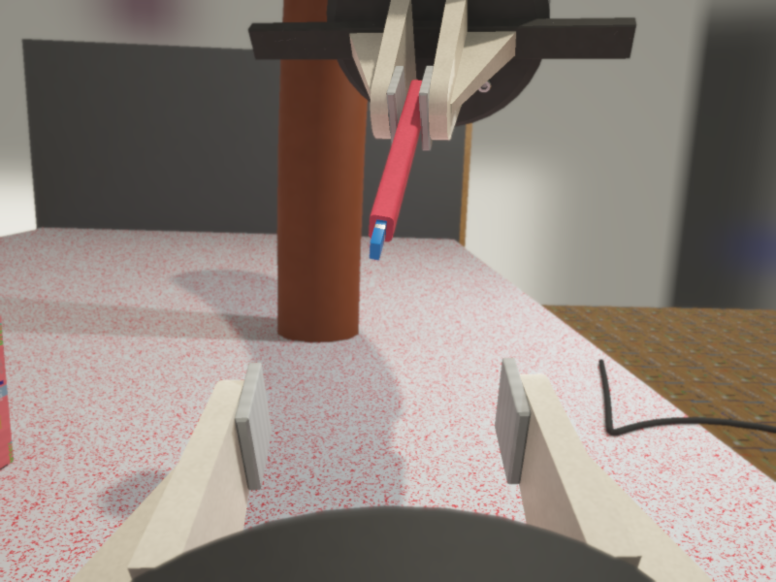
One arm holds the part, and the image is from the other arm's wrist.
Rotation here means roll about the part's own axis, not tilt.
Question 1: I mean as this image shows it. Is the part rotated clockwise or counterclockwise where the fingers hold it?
clockwise

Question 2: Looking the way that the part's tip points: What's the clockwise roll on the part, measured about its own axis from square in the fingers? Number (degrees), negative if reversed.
-9

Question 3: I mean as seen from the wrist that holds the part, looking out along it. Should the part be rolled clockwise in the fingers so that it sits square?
yes

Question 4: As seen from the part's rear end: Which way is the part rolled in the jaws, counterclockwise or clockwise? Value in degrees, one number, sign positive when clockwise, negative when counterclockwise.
-9
